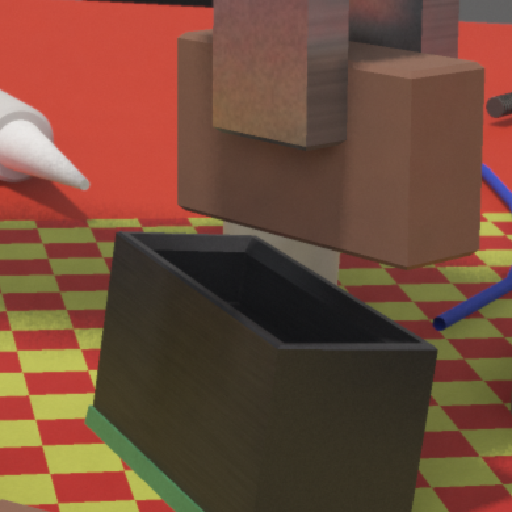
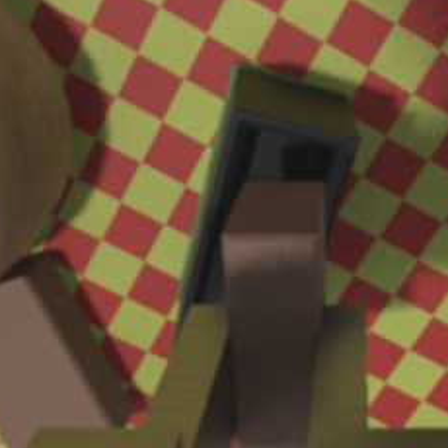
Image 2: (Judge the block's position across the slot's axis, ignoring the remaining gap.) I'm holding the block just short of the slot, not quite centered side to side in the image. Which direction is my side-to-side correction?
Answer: Leftward.
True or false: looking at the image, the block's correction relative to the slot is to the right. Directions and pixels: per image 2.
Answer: False
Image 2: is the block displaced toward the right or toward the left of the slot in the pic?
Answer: toward the right
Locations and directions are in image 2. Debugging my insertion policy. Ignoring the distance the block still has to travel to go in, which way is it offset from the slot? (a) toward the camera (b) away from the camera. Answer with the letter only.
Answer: b
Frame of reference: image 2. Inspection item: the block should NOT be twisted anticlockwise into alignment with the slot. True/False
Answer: True
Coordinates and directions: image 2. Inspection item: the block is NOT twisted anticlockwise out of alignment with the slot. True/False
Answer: False
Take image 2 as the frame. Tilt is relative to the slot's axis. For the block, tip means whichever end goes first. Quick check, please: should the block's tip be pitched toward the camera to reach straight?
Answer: Yes
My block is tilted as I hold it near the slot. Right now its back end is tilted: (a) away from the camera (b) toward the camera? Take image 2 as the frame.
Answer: b
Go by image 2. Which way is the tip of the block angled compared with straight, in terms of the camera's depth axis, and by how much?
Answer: Away from the camera, 4°
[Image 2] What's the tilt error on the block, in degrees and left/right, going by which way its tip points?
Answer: 6° right
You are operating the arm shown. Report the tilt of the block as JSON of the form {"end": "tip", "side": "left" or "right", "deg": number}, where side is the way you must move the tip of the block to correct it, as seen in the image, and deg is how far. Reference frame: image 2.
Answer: {"end": "tip", "side": "left", "deg": 6}
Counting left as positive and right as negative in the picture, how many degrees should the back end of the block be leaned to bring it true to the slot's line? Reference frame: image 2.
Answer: -6°
